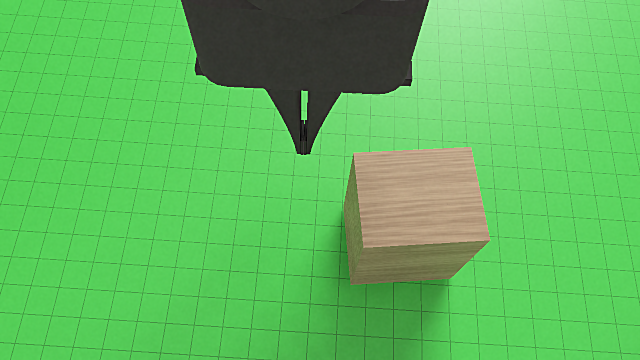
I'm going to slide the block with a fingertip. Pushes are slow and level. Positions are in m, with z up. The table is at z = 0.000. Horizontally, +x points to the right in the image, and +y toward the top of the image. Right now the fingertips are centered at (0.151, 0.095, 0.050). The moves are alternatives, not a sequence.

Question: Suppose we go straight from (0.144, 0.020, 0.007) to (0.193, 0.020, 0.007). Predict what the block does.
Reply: It slides, and turns counterclockwise by about 20° (seen from above).

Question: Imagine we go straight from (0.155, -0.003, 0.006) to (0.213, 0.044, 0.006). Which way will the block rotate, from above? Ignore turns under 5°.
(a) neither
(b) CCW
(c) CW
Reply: b

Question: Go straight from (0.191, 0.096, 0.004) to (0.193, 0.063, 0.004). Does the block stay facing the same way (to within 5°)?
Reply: No.

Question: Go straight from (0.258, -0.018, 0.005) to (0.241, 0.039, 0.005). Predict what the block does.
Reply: It slides, and turns counterclockwise by about 20° (seen from above).

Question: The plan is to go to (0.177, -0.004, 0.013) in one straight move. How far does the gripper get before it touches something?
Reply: About 0.065 m

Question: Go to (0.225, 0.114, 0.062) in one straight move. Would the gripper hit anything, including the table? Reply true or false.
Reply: false

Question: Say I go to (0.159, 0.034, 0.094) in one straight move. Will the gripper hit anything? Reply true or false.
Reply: false

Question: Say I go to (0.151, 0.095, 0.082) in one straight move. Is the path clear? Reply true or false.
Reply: true
